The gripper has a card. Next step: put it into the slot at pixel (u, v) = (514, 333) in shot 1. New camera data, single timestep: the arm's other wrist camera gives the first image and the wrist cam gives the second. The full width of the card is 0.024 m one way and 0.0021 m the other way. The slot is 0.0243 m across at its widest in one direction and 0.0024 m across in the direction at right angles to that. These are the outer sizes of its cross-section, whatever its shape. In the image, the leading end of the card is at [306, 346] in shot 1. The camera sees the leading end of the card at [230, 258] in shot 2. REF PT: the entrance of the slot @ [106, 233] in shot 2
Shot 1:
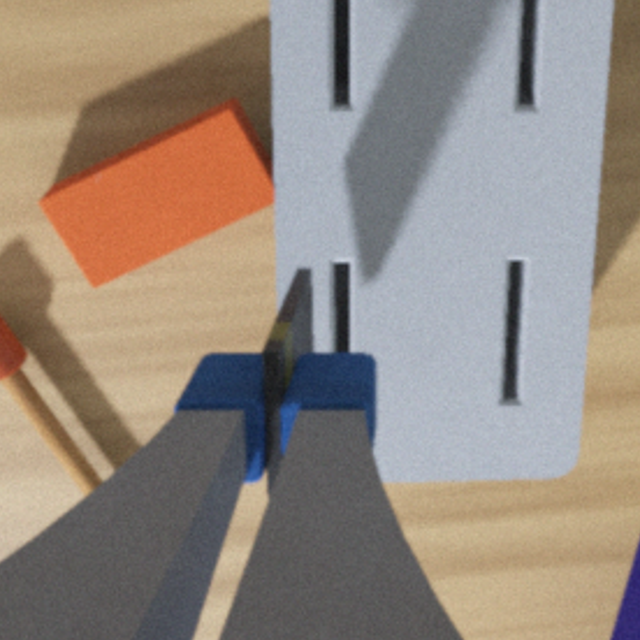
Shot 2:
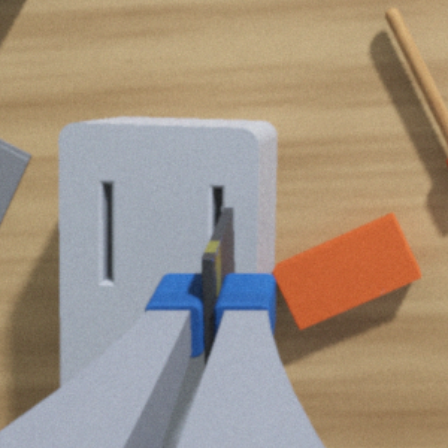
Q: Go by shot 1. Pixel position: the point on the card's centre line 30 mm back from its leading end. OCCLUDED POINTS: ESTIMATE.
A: [276, 439]
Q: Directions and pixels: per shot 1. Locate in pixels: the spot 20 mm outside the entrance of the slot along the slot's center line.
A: [536, 399]
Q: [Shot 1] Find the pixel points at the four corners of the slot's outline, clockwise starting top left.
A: [510, 261], [526, 261], [518, 401], [503, 401]
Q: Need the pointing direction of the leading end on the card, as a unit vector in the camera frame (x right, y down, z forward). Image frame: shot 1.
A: [0.00, -0.20, 0.98]
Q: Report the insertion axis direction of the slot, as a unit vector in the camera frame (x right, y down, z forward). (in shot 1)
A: [-0.08, -0.30, 0.95]
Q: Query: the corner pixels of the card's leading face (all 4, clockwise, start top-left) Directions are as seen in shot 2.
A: [224, 207], [233, 207], [236, 308], [226, 308]
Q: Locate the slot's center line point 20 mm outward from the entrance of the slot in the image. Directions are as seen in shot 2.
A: [70, 253]
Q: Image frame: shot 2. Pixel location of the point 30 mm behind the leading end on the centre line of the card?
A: [210, 316]
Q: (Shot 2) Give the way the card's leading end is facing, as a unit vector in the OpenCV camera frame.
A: [0.00, -0.20, 0.98]
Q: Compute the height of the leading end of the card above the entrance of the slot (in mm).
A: 8.2 mm
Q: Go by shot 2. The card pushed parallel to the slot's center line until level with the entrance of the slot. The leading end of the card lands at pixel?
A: [237, 250]
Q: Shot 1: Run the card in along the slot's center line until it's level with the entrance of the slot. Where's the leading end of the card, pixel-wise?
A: [308, 321]
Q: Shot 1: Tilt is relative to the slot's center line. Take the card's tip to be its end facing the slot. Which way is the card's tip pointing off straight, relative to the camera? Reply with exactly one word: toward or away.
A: away
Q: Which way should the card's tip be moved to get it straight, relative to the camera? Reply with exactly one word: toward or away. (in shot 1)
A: toward
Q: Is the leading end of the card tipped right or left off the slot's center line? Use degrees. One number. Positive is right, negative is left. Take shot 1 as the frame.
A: 4.0
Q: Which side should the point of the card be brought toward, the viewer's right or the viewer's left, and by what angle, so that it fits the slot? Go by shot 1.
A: The viewer's left, 4.0°
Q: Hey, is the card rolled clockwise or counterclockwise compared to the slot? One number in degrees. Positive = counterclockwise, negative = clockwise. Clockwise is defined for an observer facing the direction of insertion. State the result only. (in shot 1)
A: 1.2
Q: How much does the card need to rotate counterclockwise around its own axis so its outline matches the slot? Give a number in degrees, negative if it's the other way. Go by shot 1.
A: -1.2
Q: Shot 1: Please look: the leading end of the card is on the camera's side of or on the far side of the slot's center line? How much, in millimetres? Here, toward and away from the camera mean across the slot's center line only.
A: Camera's side, 7.1 mm
